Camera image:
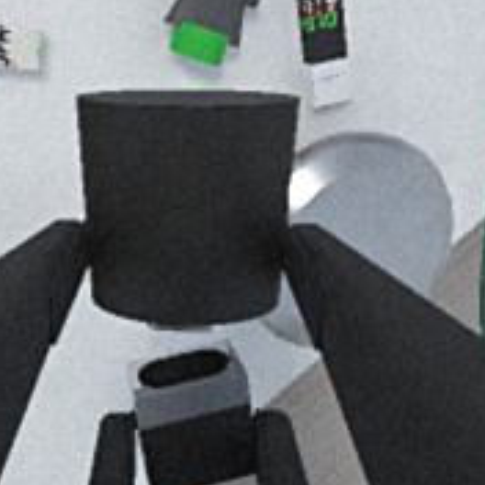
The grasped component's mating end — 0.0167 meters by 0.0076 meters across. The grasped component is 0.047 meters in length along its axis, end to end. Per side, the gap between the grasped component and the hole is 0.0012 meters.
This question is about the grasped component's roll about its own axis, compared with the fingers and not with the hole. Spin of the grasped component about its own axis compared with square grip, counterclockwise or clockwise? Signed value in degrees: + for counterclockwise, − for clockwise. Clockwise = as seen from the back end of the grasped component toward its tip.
0
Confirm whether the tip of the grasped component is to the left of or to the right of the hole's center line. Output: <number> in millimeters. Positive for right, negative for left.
+1.5
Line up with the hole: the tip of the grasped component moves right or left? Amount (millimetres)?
1.5 mm left
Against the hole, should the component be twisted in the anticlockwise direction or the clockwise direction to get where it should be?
anticlockwise
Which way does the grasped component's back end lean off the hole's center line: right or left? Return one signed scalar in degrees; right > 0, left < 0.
+9
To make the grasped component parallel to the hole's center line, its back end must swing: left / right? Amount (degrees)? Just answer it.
9° left
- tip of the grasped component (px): (184, 323)
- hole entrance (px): (183, 367)
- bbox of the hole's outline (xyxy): [139, 349, 227, 386]
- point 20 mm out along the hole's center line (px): (170, 280)
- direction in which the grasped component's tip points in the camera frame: [0.00, 0.99, 0.17]
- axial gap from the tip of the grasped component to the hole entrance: 10.6 mm
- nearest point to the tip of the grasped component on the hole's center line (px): (177, 321)
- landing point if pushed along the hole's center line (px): (191, 369)
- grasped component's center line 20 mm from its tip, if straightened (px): (171, 232)
